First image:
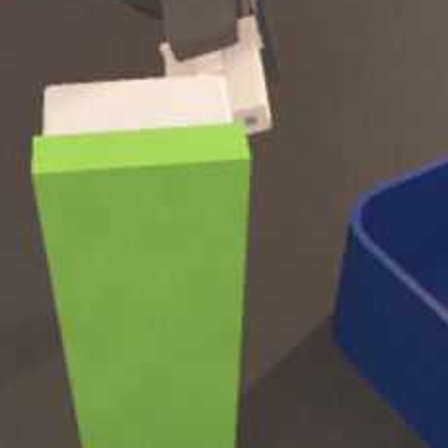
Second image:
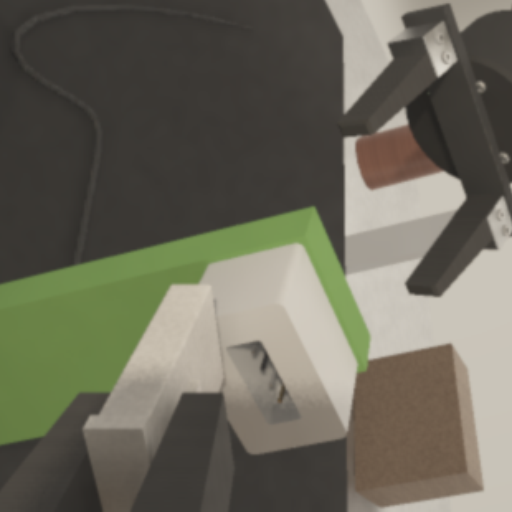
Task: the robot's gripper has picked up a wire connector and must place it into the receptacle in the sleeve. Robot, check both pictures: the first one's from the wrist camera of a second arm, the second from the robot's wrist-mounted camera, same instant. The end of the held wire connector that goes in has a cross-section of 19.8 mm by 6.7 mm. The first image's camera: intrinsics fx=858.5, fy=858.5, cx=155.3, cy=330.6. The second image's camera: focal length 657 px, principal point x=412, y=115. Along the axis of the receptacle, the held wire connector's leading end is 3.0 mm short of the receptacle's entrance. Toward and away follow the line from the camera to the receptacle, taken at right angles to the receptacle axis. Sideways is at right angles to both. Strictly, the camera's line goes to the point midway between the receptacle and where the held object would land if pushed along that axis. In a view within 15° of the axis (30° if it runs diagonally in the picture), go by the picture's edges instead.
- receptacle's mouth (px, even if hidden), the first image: x=137, y=126
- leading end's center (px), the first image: x=220, y=129
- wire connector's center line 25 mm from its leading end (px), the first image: x=212, y=56
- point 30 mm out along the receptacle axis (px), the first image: x=130, y=44
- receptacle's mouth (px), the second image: x=264, y=384
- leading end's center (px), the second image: x=198, y=332
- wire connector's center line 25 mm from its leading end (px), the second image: x=141, y=460
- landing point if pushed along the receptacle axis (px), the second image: x=204, y=320
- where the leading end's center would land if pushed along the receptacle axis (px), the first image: x=222, y=138

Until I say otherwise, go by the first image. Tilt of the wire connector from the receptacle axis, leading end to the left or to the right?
left

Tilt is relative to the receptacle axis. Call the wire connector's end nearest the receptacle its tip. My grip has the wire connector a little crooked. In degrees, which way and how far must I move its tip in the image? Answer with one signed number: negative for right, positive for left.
-3°

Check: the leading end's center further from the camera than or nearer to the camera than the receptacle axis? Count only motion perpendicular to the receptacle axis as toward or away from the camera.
further

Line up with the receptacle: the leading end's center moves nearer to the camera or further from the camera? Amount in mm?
nearer, 5.9 mm

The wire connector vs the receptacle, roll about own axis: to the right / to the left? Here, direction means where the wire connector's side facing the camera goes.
left

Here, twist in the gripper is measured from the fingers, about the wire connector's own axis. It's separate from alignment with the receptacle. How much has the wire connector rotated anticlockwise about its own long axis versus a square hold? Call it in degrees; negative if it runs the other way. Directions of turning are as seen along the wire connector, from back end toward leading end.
0

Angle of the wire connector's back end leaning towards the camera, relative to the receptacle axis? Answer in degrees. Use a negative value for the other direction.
3

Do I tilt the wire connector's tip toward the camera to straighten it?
Yes.

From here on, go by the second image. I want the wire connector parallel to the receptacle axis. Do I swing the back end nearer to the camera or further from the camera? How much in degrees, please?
further, 4°
